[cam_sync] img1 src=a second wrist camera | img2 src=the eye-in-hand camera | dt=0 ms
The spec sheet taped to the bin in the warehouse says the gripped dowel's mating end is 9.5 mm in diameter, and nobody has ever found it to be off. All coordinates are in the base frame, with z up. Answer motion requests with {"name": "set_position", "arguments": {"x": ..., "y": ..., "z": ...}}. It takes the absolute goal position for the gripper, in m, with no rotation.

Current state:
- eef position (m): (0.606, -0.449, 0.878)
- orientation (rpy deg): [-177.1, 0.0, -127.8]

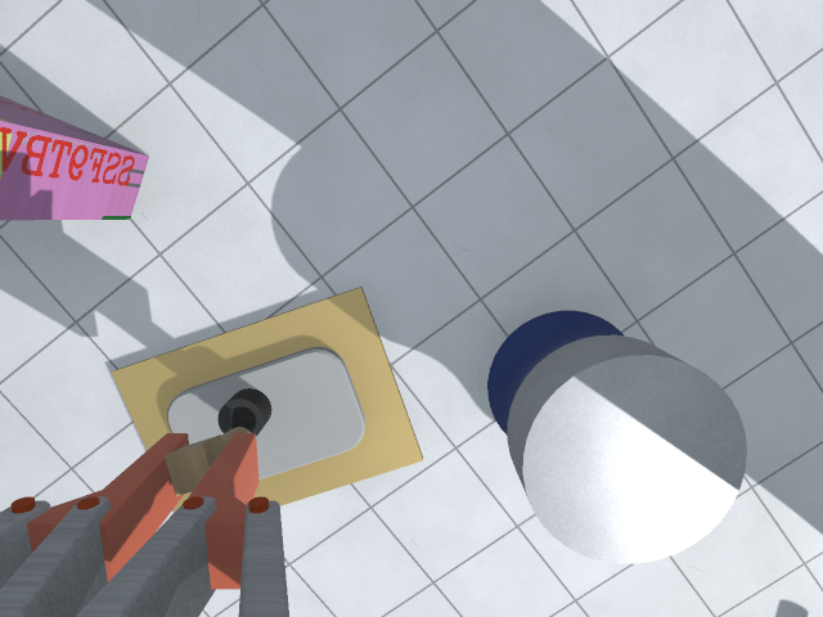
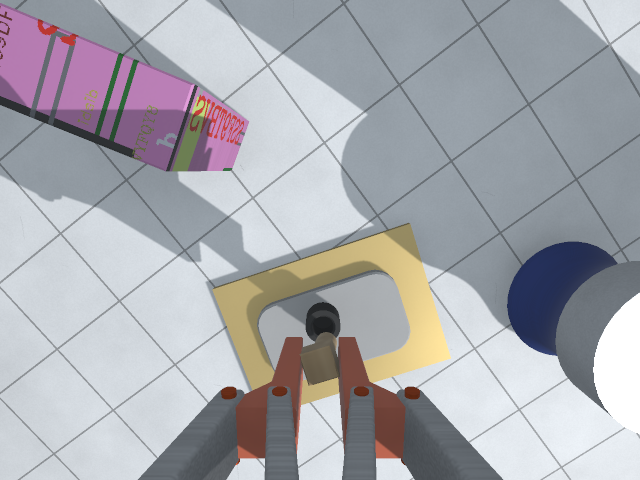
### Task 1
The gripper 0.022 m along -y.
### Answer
{"name": "set_position", "arguments": {"x": 0.606, "y": -0.471, "z": 0.878}}
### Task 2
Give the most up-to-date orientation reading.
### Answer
[-177.1, 0.0, -127.8]
